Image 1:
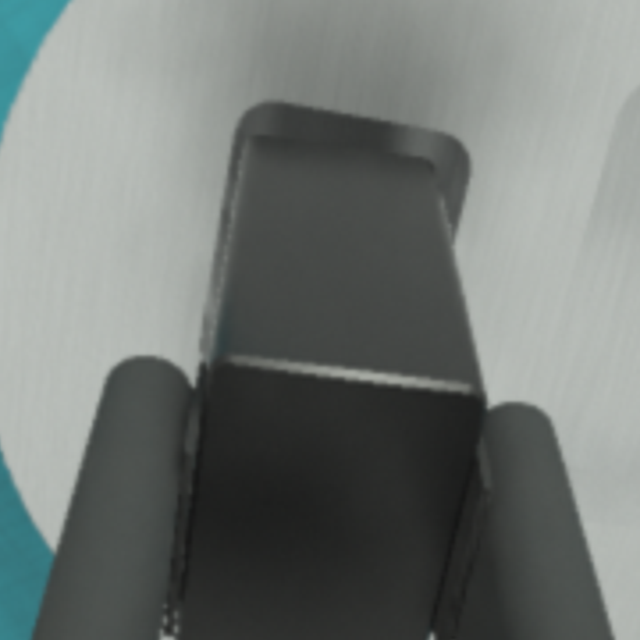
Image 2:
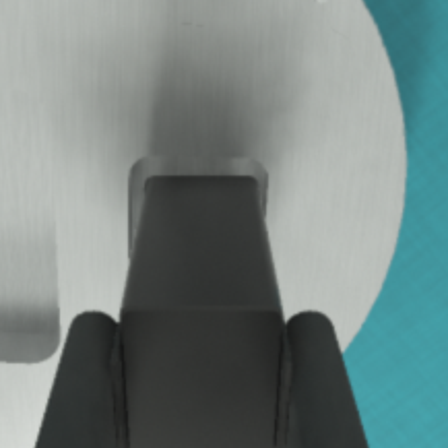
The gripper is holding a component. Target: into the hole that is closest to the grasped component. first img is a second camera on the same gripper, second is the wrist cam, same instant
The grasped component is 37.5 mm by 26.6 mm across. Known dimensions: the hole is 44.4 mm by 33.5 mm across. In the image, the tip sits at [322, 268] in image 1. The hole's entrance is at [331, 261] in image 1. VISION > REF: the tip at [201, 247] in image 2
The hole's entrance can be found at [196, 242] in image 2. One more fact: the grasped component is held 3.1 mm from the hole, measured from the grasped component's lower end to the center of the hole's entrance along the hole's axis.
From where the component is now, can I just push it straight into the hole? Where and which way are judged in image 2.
Not yet. Twist the component 2° clockwise, as seen from its rear end. Then push it straight in.
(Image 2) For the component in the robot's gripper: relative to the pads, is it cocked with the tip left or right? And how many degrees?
0°
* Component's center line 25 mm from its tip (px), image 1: [322, 354]
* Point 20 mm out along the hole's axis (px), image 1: [327, 325]
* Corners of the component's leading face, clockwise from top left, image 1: [248, 135], [433, 161], [389, 390], [218, 368]
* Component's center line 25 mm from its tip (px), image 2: [201, 297]
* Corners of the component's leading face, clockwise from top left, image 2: [147, 177], [255, 177], [251, 312], [151, 312]
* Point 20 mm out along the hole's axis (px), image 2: [198, 279]
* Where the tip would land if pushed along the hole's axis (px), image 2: [201, 242]
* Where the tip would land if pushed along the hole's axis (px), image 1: [322, 259]
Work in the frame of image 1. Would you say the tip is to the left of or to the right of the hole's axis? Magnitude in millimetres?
Left, 1.2 mm
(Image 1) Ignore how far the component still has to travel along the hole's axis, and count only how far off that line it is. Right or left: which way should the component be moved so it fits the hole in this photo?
right
